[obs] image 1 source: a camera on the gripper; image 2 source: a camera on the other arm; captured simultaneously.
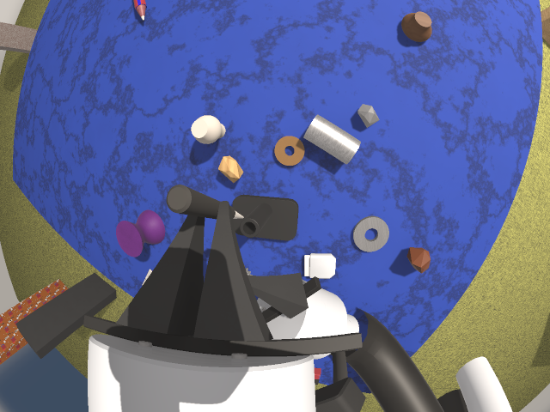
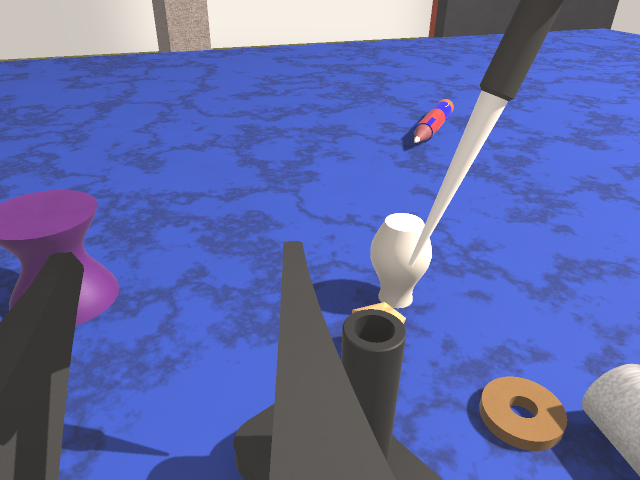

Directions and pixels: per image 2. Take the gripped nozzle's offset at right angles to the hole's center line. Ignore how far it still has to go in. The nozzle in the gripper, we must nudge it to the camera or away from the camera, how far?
To the camera, 12 mm.
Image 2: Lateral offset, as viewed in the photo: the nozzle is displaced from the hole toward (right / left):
Right
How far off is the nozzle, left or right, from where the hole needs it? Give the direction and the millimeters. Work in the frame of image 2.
8 mm right
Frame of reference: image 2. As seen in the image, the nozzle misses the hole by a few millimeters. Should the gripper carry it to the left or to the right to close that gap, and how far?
To the left, 8 mm
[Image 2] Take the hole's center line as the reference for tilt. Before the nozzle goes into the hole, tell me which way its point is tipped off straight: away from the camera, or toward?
Toward
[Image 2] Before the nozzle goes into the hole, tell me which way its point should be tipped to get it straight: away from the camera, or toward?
Away
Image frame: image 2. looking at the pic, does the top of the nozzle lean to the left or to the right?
right
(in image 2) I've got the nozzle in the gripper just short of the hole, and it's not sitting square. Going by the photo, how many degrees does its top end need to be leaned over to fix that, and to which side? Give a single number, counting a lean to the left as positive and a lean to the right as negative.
18°
